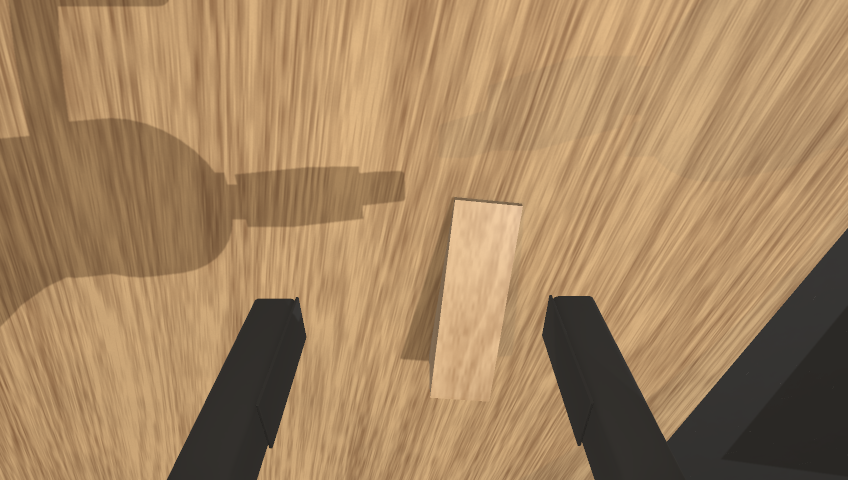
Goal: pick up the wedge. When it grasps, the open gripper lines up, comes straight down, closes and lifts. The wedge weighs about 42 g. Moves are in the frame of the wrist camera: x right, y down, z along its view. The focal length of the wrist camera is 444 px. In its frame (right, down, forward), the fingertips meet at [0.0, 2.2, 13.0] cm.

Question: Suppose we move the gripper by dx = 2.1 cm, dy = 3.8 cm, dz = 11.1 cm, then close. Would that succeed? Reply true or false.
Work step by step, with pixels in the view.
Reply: Open fingertips: [396, 351] and [527, 350]
Their height above the table: 2.9 cm
Way in: clear.
Between the pads: nothing. They close 0.2 cm short of it.
Answer: false

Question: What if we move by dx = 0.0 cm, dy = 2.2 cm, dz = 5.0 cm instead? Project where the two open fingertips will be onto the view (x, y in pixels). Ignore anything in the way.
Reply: [336, 351] and [511, 350]

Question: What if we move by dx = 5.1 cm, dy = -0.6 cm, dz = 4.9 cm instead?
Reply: [462, 281] and [638, 280]
